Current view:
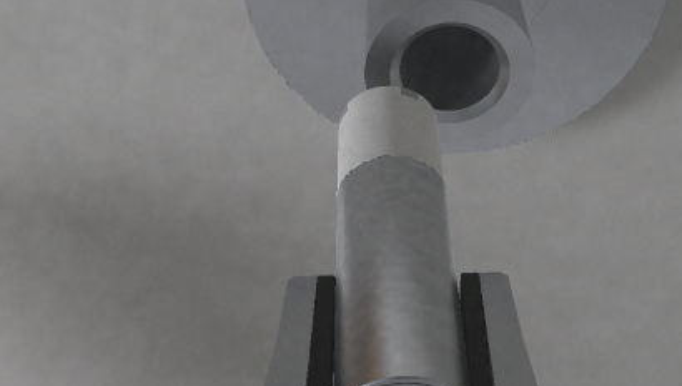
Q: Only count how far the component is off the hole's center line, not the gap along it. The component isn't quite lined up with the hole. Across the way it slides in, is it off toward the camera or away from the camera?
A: away
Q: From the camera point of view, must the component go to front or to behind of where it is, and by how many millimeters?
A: To front, 3.4 mm
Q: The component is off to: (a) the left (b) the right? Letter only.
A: a
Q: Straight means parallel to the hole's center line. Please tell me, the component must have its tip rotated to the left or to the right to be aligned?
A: To the right.
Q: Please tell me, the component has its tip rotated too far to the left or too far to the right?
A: Too far to the left.
